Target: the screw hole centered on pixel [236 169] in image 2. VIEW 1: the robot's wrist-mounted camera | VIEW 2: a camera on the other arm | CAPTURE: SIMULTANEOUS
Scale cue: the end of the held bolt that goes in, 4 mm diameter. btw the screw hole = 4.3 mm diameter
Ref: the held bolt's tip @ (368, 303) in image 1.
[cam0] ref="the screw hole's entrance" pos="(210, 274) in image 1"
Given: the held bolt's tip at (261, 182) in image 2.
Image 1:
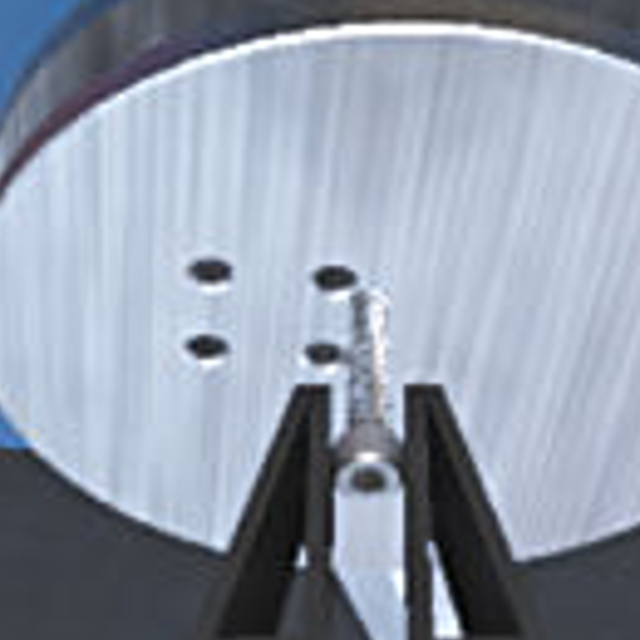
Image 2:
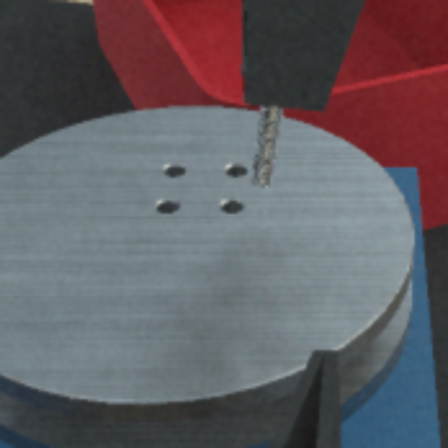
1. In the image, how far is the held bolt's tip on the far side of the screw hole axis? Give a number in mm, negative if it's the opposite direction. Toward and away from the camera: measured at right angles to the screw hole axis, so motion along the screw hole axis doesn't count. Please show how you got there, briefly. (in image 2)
Image 2: tip at (261, 182), screw hole at (236, 169)
Image 1: tip at (368, 303), screw hole at (210, 274)
Let g be the gap along the axis, d the offset away from image 2's camera, and s the offset to the right in image 2
s ≈ 4.7 mm
In image 2 it looks -2.6 mm out along the axis: 0.83 g + 0.56 d - 0.01 s = -2.6
In image 1 it looks 15.2 mm across the axis (right is positive): -0.99 d - 0.1 s = 15.2
Solving: g = 7.6 mm, d = -15.8 mm
So: -15.8

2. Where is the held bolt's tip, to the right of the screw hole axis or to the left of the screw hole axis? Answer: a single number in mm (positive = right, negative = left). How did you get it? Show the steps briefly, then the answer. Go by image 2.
Tip at (261, 182), screw hole at (236, 169)
Gap along the axis ≈ 7.6 mm
Pushed straight in, it lands at (263, 214)
Its miss has a component of 23.7 px right
Scale that way ≈ 5.09 px/mm
Offset = 23.7 / 5.09 = 4.7 mm
So: +4.7

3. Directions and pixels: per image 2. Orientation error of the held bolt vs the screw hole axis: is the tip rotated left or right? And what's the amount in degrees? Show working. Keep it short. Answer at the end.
Tip at (261, 182)
10 mm back along its center line: (267, 137)
If it were straight, that would be at (258, 137)
The difference has a component of 9.2 px right
At about 5.45 px/mm, that's 9.2 / 5.45 = 1.7 mm
Its rear end leans asin(1.7 / 10) = 10° that way, so its tip points left
So: left, 10 deg
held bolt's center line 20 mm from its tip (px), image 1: (368, 452)
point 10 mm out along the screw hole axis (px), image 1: (205, 353)
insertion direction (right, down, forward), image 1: [-0.01, -0.75, 0.66]
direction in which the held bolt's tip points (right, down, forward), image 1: [-0.01, -0.63, 0.78]
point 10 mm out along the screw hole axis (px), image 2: (233, 127)
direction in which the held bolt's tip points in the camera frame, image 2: [-0.20, 0.79, 0.58]
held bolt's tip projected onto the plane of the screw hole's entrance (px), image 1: (367, 244)

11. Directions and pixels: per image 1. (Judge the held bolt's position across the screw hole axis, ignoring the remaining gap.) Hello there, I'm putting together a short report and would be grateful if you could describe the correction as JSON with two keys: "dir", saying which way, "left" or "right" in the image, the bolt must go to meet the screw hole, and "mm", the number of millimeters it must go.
{"dir": "left", "mm": 15.6}

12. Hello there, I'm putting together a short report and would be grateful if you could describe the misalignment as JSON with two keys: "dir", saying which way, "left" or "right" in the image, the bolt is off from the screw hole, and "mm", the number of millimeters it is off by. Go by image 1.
{"dir": "right", "mm": 15.6}
